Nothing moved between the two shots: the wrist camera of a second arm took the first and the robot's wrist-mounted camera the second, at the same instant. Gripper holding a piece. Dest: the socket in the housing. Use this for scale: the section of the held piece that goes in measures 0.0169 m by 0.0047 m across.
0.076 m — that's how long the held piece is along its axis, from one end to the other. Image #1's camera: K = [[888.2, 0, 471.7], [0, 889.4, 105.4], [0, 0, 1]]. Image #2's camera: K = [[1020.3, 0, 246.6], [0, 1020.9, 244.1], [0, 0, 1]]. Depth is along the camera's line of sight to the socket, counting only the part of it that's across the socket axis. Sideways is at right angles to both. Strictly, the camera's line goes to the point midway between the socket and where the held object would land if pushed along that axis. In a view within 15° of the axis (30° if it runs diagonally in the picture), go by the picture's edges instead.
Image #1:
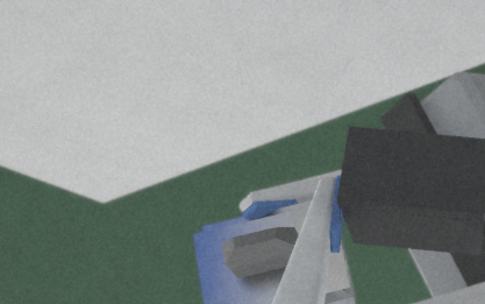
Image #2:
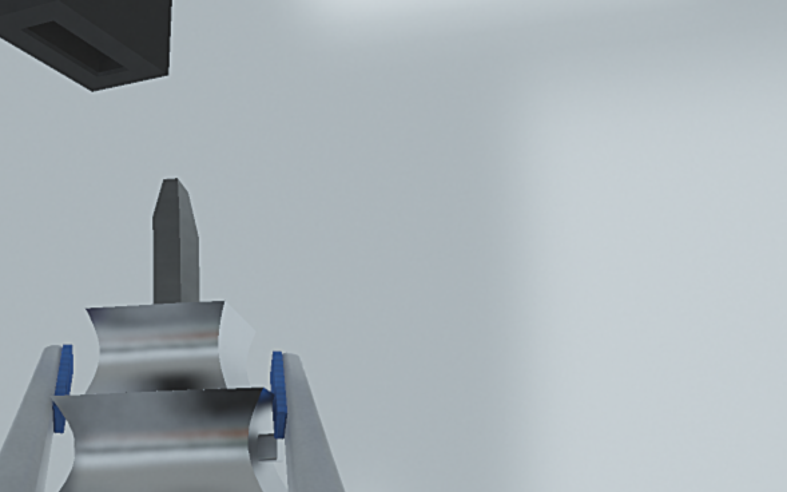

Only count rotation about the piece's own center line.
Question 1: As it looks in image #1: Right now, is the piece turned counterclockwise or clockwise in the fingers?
Clockwise
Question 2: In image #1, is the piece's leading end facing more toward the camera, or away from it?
Toward
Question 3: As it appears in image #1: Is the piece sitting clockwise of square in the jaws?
Yes
